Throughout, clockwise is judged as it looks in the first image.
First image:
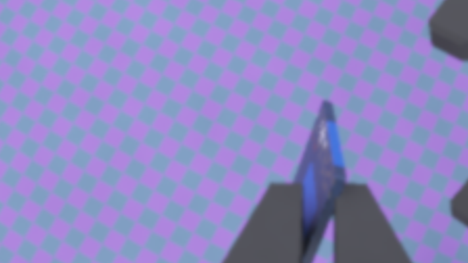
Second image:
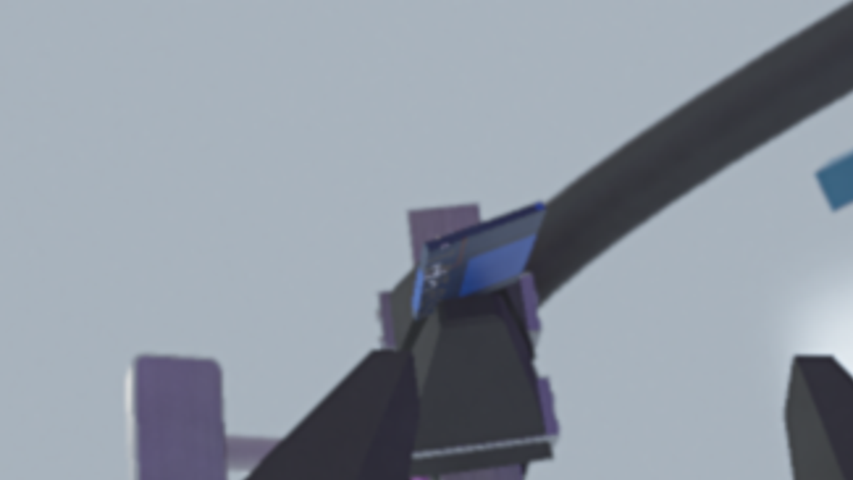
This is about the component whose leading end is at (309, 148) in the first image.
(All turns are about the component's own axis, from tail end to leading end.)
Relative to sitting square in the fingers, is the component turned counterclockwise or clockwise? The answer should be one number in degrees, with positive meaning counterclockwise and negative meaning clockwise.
-17.7
